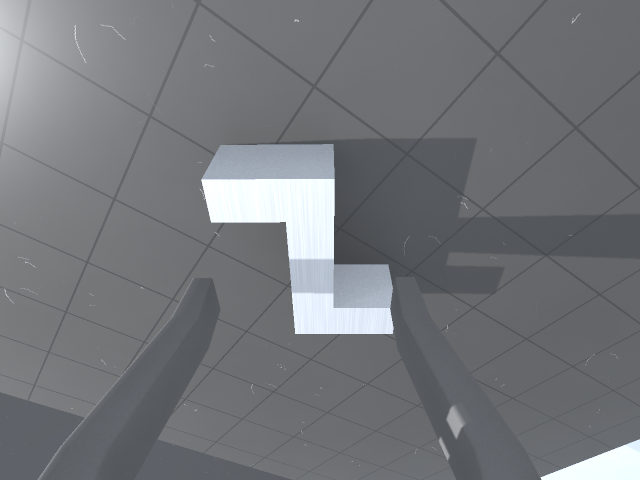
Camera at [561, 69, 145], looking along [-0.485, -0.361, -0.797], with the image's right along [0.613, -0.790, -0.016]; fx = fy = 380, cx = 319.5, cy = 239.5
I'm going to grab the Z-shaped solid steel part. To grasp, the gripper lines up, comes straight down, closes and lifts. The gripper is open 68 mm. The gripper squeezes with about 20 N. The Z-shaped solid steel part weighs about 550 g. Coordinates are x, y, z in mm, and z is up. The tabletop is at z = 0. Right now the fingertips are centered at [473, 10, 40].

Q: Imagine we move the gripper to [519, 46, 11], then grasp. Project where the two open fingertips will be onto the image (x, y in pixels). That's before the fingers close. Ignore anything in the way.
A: [210, 120] and [401, 117]

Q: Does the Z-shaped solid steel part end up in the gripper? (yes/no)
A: no

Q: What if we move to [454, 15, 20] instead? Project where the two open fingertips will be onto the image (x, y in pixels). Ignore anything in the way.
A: [198, 280] and [348, 280]

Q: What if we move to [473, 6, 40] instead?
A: [226, 299] and [399, 299]

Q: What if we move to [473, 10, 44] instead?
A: [214, 302] and [393, 301]

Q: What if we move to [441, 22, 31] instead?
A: [164, 308] and [319, 307]
